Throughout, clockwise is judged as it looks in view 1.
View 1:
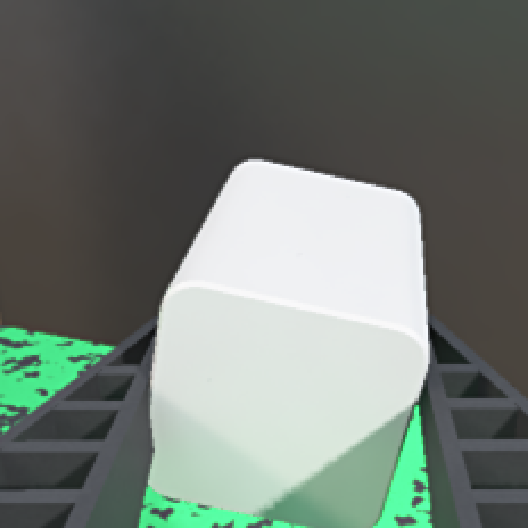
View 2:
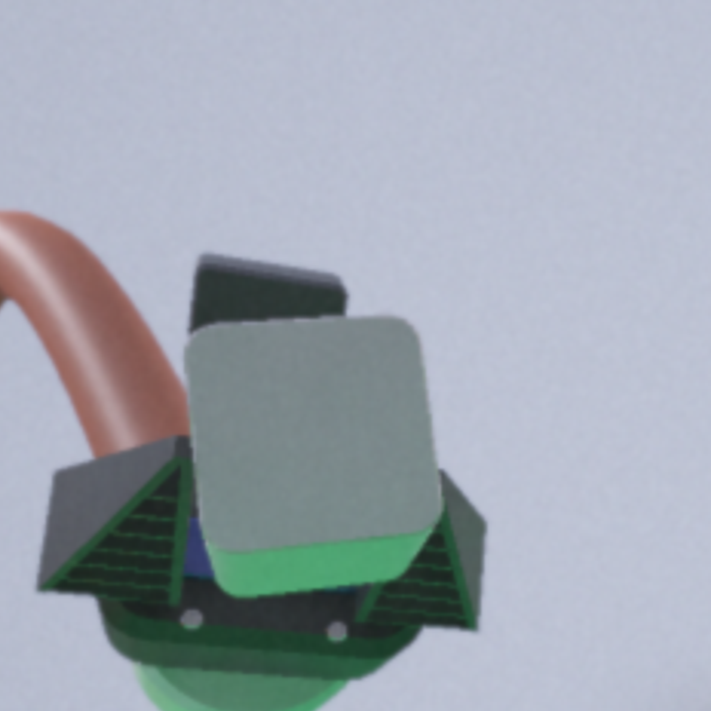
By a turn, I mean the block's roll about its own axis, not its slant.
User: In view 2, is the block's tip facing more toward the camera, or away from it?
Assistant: toward

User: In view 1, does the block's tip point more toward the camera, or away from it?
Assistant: away

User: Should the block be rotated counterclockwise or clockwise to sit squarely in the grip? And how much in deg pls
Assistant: 12° counterclockwise
